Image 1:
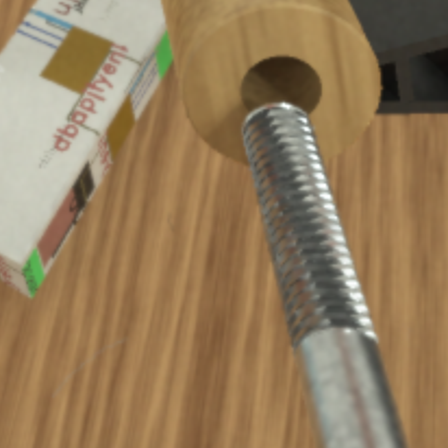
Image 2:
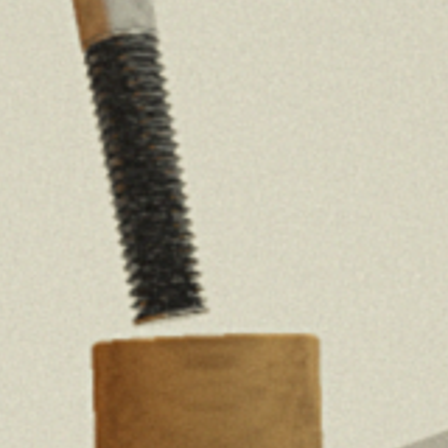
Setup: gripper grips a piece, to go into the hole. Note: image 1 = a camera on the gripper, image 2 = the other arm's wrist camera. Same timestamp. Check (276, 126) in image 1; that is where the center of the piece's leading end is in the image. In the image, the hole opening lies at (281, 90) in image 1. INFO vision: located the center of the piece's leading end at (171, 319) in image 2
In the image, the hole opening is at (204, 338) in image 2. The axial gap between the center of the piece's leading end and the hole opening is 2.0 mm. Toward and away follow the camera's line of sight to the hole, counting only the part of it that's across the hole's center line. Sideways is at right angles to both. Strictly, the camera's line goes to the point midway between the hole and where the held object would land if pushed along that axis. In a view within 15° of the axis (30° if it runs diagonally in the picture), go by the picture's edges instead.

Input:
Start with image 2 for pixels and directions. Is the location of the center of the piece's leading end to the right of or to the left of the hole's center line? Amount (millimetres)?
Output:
left, 3.2 mm
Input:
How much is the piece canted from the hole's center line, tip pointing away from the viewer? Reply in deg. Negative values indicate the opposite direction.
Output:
-1
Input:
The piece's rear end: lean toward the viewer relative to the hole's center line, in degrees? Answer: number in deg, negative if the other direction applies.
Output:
-1
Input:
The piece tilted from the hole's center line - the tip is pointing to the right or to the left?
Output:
right
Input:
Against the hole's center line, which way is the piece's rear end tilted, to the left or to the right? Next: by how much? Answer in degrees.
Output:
left, 9°
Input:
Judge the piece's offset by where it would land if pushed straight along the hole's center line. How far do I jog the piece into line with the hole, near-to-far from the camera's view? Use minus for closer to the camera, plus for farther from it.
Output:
-1.3 mm
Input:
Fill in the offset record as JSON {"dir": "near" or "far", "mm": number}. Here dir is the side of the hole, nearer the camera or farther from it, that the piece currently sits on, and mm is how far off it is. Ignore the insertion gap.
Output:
{"dir": "far", "mm": 1.3}
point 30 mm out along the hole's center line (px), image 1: (351, 297)
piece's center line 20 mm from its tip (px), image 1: (318, 284)
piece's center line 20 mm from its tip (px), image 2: (134, 118)
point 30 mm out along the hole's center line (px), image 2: (195, 26)
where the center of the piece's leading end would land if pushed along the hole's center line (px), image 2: (172, 340)
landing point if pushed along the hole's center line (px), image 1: (272, 115)
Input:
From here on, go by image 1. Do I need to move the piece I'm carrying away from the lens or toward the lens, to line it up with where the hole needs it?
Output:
I need to move it toward the lens.
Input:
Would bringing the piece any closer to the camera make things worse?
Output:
No
